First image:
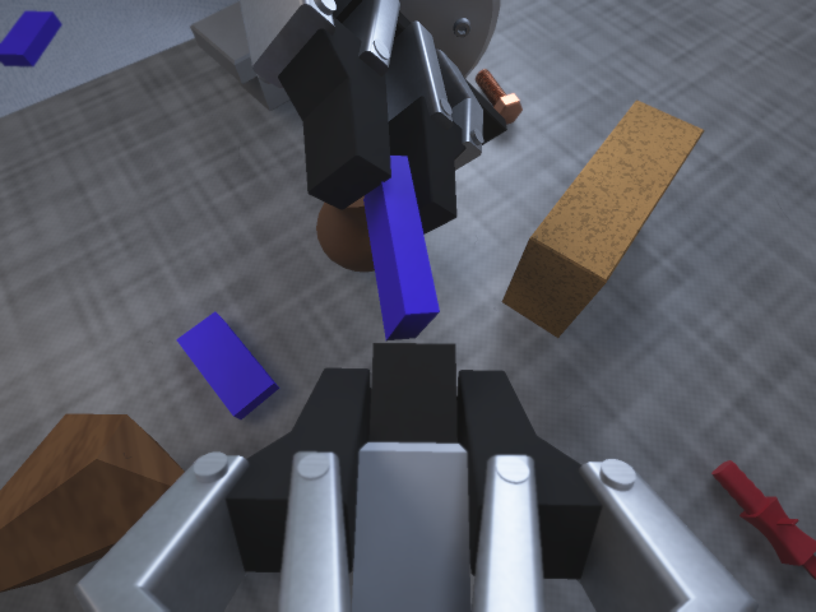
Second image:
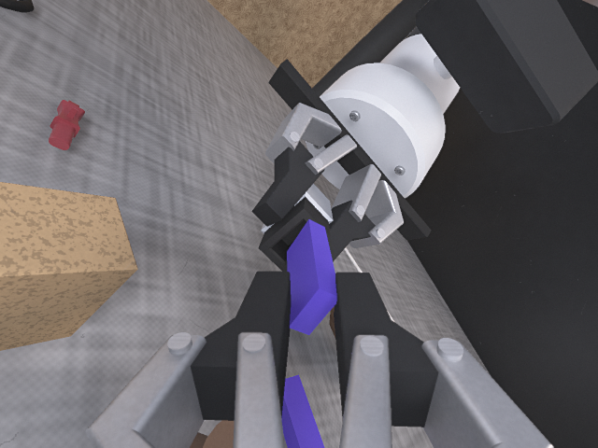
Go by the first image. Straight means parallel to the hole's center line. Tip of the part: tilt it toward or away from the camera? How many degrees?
Away, 3°
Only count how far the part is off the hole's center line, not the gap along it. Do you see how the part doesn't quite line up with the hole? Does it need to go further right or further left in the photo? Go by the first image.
It needs to go further right.
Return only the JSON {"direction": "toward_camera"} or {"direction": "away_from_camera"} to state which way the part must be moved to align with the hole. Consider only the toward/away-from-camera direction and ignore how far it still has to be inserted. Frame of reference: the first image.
{"direction": "away_from_camera"}
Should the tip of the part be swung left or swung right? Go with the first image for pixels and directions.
It should be swung left.
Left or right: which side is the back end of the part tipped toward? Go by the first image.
Left
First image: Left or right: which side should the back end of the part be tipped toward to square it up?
Right
